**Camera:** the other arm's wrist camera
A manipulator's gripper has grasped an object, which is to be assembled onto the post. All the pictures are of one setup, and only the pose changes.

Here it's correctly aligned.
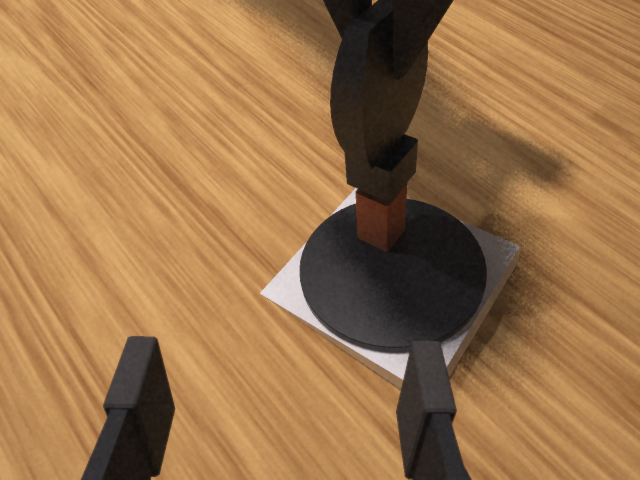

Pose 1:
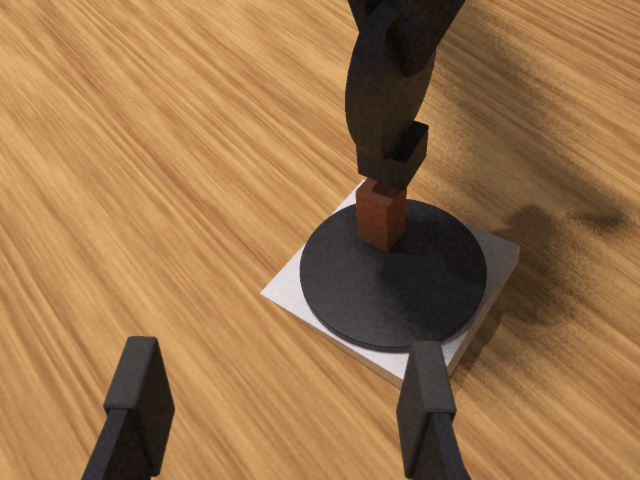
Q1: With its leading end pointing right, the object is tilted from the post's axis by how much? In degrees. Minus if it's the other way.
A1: +1
